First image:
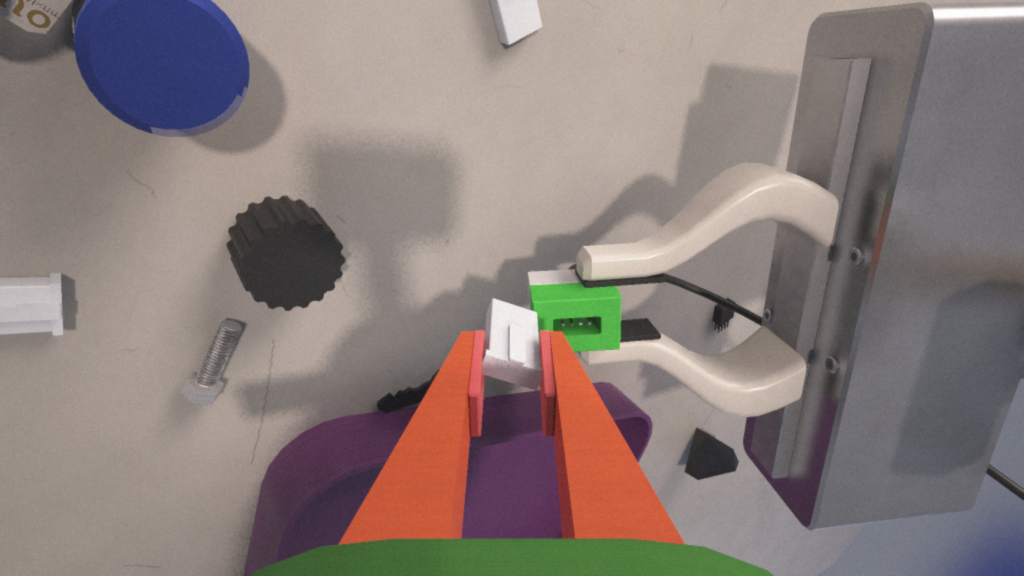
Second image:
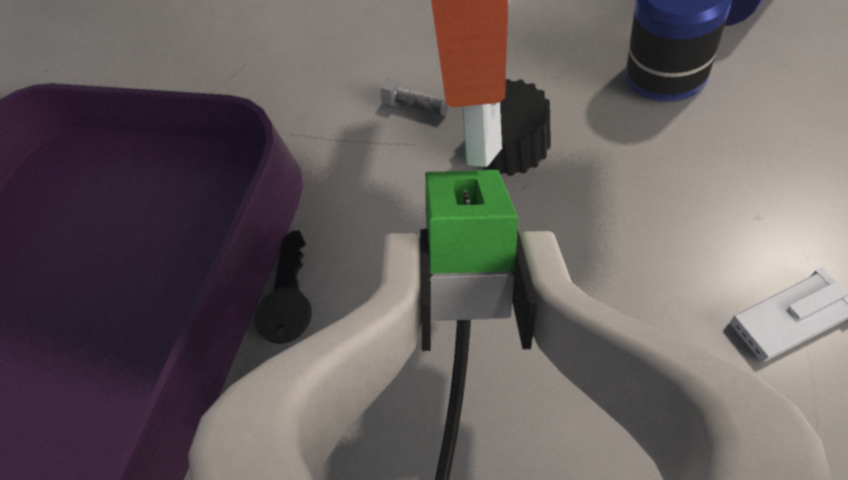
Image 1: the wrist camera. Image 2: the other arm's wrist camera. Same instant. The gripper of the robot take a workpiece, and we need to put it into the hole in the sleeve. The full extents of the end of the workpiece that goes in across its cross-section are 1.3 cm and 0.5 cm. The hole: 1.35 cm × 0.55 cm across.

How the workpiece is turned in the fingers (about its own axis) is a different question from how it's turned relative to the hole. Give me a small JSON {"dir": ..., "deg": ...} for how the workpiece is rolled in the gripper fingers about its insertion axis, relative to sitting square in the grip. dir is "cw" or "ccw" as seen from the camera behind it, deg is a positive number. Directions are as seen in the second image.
{"dir": "cw", "deg": 20.6}
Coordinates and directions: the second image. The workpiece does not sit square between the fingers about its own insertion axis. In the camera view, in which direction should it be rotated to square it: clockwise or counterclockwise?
Counterclockwise
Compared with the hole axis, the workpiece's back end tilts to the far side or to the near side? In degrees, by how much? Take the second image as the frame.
Far side, 1.1°
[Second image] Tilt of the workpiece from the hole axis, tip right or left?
Right
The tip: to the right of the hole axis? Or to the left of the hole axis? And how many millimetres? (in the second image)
Right, 3.5 mm
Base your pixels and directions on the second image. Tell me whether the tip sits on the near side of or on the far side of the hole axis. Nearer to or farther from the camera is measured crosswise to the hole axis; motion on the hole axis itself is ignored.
Far side
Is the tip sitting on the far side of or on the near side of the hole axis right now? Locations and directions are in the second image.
Far side
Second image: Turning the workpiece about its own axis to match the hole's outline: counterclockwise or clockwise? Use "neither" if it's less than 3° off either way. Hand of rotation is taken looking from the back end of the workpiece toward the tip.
Counterclockwise
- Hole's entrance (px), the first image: (577, 326)
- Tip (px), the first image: (511, 312)
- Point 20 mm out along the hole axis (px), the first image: (587, 362)
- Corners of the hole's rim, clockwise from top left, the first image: (552, 318), (601, 316), (601, 334), (553, 336)
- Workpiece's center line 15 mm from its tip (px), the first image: (511, 342)
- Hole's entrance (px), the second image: (467, 191)
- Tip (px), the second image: (484, 157)
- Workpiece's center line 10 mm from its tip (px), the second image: (482, 114)
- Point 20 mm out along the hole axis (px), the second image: (470, 93)
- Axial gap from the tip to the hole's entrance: 0.8 mm
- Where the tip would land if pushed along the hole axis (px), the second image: (484, 160)
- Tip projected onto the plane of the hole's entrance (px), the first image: (511, 311)
